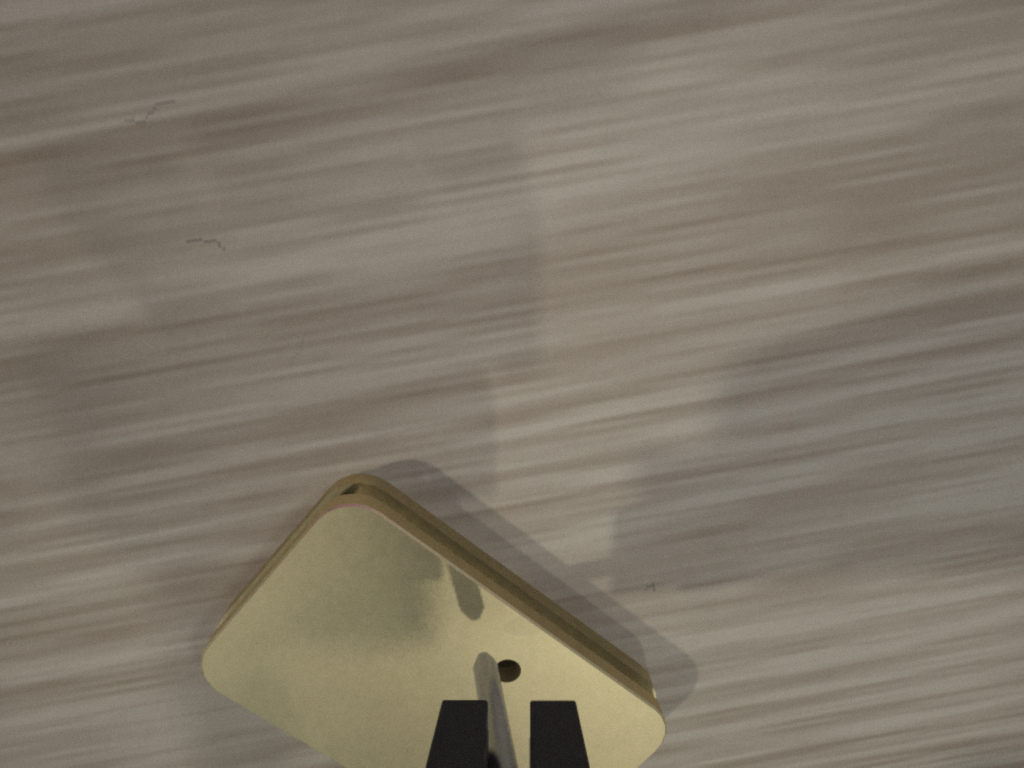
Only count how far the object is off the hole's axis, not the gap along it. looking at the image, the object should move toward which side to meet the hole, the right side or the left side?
the right side
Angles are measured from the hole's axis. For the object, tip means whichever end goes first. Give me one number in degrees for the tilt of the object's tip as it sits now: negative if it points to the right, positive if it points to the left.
+6°
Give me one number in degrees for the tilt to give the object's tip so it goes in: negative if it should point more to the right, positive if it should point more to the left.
-6°
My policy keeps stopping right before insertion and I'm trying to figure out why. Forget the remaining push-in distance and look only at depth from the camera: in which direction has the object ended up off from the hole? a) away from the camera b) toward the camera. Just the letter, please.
b
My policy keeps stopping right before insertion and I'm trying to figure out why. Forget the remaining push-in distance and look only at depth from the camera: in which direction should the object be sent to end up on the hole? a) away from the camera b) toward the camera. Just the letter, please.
a
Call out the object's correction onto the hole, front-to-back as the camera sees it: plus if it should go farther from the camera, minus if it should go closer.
+8.6 mm
